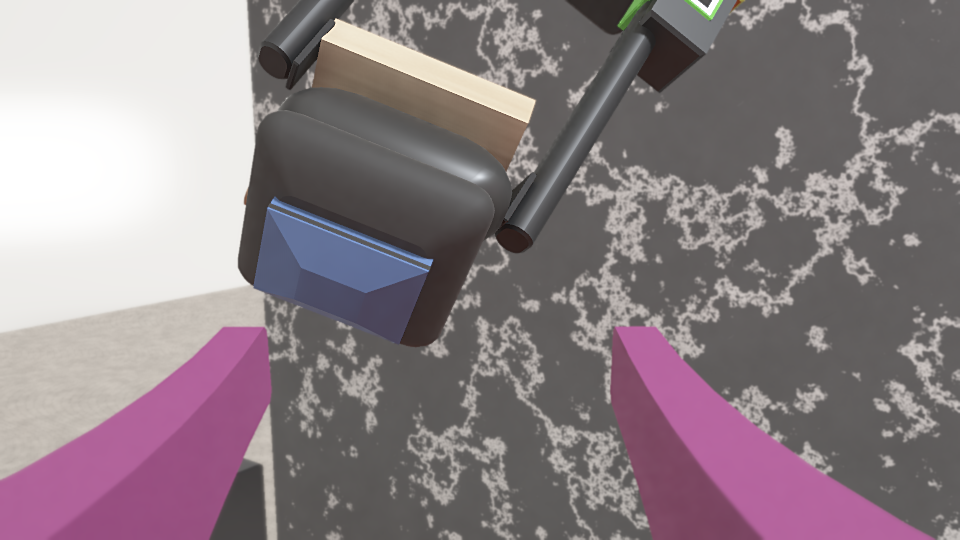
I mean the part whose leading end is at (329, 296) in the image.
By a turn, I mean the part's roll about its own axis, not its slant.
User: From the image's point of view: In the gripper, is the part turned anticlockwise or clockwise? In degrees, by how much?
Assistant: 14 degrees anticlockwise
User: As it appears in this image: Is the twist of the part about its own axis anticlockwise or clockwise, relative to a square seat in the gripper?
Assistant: anticlockwise
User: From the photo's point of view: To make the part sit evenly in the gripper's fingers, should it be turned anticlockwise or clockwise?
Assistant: clockwise
